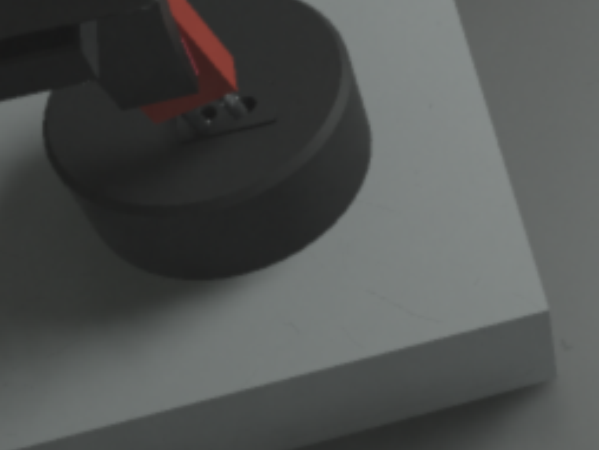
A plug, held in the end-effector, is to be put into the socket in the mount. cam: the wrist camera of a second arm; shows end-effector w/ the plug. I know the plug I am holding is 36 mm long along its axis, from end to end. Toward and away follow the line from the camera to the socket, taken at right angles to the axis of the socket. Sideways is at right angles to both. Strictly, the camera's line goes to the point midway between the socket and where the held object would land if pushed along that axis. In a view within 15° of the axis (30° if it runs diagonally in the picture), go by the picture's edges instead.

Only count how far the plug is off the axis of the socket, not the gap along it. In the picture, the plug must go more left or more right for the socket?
More right
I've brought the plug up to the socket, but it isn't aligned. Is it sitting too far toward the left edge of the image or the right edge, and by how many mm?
The left edge, 1.6 mm
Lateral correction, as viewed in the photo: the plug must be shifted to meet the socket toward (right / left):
Right
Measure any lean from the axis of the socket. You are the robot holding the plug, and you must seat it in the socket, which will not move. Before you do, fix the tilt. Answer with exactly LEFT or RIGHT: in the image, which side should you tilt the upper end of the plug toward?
RIGHT
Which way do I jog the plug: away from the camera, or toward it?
away
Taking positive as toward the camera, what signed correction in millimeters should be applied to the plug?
-3.8 mm
